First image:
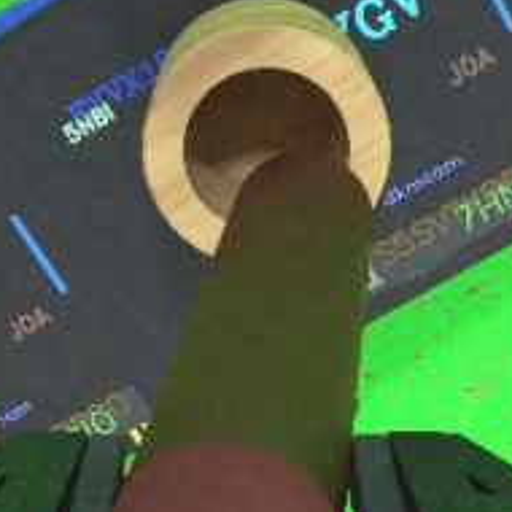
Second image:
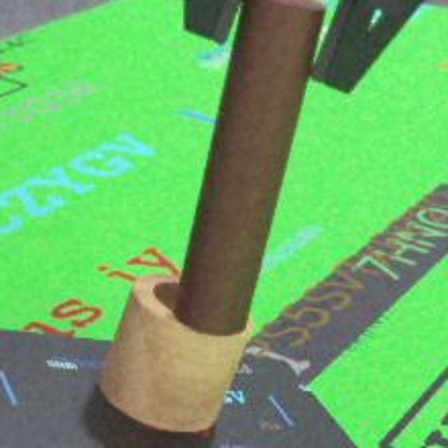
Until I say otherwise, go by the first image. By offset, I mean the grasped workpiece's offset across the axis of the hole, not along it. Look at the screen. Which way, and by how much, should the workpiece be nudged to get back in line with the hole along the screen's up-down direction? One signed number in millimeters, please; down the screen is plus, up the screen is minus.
-6.3 mm

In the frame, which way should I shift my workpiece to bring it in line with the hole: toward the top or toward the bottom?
top

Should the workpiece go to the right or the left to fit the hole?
It should go to the left.

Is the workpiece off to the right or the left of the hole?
It's off to the right.

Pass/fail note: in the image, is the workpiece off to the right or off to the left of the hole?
Off to the right

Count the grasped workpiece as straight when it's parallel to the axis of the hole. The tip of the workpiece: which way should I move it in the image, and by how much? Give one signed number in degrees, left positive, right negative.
7°

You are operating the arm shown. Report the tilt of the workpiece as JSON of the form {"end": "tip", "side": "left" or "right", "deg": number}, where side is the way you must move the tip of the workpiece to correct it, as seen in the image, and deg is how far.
{"end": "tip", "side": "left", "deg": 7}

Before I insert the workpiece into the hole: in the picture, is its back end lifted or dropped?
Dropped
